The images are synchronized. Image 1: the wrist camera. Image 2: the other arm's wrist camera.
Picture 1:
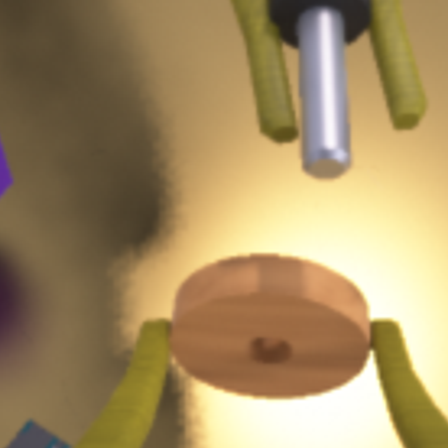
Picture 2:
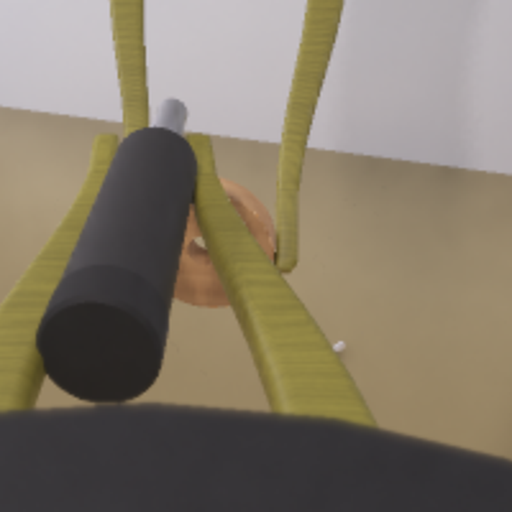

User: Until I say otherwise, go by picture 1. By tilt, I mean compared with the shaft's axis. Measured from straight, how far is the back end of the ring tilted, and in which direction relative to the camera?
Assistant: 2.9°, toward the camera
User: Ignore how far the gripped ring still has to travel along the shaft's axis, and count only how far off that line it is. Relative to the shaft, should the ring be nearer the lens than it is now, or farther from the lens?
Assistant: Nearer
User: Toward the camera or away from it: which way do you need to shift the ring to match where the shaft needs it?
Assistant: Toward
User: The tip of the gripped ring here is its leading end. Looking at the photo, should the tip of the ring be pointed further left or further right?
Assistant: It should be pointed further left.
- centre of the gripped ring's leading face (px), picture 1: (271, 311)
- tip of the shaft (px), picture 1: (326, 169)
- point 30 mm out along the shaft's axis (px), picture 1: (336, 387)
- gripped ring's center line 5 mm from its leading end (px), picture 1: (269, 340)
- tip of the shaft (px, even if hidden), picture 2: (172, 111)
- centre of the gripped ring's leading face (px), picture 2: (204, 251)
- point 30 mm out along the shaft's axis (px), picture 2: (185, 67)
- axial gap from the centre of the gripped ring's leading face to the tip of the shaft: 1 mm
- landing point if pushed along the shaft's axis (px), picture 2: (203, 254)
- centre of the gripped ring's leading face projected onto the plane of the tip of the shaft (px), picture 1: (271, 304)
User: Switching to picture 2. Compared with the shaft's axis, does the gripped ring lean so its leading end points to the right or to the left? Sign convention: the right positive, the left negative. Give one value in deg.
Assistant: -2.9
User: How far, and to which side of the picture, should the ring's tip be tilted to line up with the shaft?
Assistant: 2.9° to the right
